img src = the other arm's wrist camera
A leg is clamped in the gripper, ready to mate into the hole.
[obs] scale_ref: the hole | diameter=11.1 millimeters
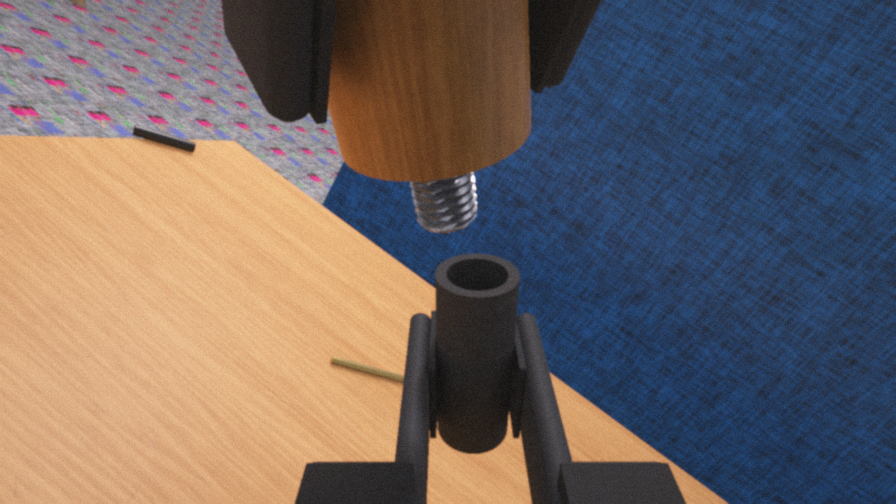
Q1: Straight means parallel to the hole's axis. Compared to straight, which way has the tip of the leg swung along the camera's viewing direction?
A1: Away from the camera

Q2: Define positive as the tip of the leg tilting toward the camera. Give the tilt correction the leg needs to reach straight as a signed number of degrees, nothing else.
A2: 10

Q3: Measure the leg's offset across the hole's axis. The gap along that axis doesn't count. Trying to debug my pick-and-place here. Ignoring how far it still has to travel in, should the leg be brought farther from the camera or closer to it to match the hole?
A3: Farther

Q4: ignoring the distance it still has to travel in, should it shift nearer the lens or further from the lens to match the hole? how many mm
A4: further from the lens, 3.1 mm

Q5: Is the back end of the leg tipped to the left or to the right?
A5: left

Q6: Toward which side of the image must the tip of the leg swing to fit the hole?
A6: Left

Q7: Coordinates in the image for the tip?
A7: [447, 215]

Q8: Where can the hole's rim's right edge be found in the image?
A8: [508, 274]

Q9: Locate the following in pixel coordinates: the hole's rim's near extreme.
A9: [477, 290]

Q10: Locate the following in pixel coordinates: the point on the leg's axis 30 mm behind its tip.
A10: [416, 14]

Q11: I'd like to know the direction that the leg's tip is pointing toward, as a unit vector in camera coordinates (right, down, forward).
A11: [0.13, 0.78, 0.62]

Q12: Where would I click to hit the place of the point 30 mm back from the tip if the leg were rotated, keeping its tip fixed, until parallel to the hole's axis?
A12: [447, 7]

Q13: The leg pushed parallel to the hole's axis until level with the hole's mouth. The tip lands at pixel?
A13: [447, 282]

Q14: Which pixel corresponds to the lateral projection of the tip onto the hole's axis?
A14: [479, 208]
